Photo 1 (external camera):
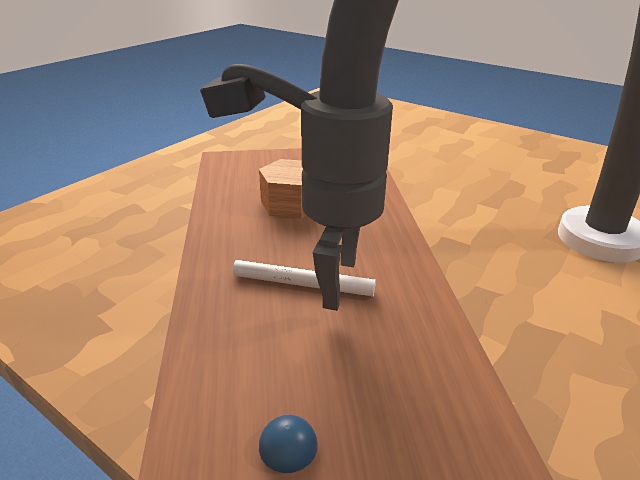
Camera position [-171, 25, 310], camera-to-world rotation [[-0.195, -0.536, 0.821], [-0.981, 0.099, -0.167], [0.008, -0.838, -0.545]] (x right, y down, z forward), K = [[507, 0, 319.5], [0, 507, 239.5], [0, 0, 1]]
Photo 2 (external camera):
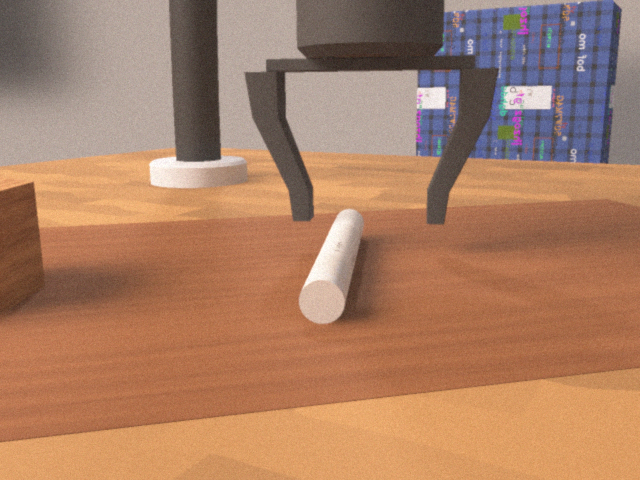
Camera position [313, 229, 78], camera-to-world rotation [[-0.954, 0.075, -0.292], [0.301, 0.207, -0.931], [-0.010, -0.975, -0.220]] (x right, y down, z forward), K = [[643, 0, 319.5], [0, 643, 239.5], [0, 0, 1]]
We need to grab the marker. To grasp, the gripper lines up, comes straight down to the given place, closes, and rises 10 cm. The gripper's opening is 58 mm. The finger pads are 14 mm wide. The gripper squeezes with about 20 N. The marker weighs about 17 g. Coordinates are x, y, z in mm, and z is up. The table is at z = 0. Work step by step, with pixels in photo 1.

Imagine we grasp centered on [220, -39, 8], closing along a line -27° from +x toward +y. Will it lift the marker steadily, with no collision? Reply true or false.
Open fingertips: [295, 296] and [312, 261]
Their height above the table: 8 mm
Way in: clear.
The fingers overlap it by 8 mm from their tips.
Width at the pads: 16 mm
Once gripped, the pads press on it head-on.
Weight: about 17 g
Center of mass: [303, 277], 1 mm horizontally from the middle of where it's gripped
The pads can hold that.
Answer: true
